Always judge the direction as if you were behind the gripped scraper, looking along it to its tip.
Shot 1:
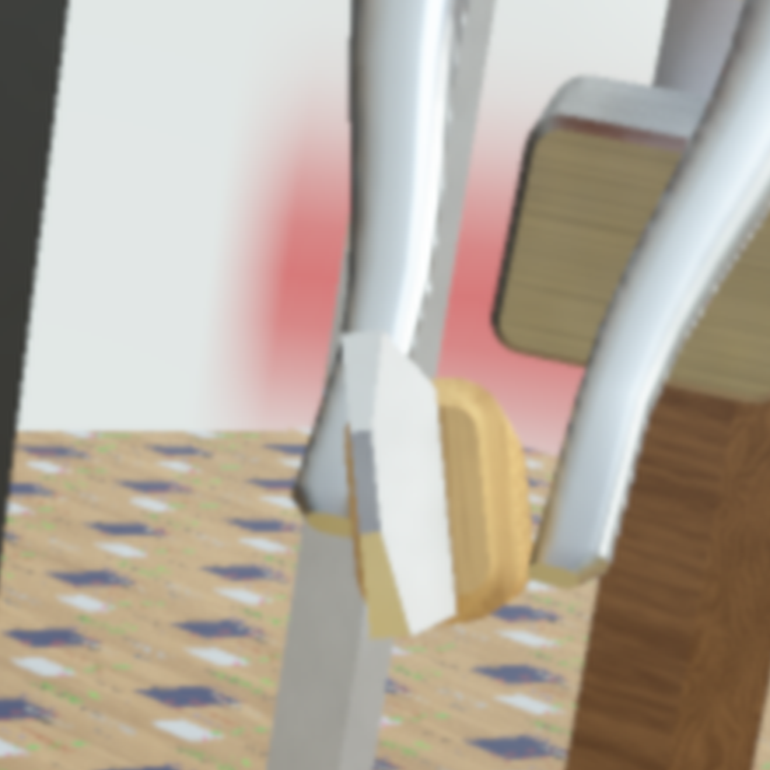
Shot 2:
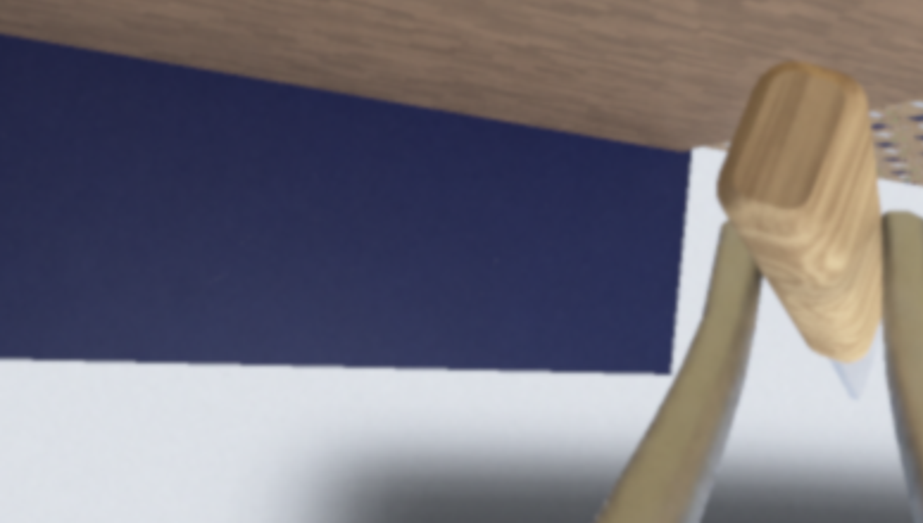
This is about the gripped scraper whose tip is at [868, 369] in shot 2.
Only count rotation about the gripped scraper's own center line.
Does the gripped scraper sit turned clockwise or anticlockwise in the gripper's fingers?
Clockwise

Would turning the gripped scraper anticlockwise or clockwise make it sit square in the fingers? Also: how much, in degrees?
Anticlockwise, 19°
